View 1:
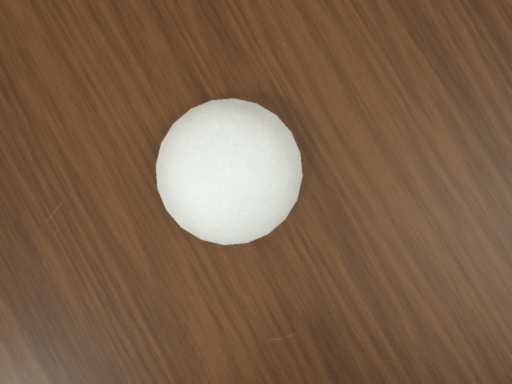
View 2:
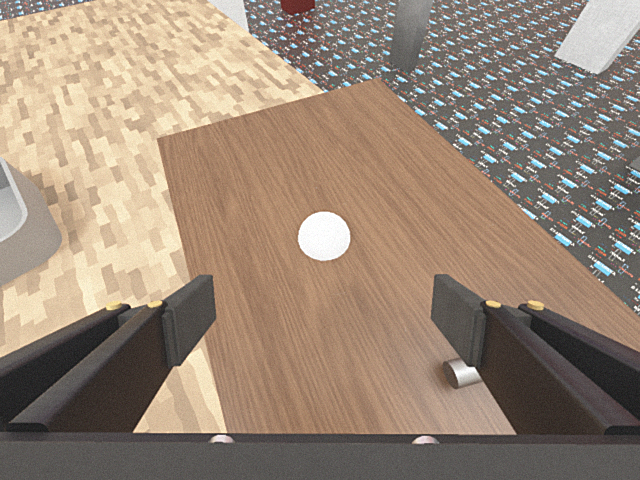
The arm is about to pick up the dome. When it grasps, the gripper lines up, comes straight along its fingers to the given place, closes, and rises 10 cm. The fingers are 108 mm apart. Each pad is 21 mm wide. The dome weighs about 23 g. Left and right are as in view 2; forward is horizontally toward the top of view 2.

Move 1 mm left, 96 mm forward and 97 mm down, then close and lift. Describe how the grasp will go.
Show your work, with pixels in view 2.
Open fingertips: (265, 240) and (377, 240)
Their height above the table: 14 mm
Way in: clear.
The fingers overlap it by 8 mm from their tips.
They meet a corner or a slope.
That's too steep for friction to hold.
Answer: It slips out of the fingers as they lift.
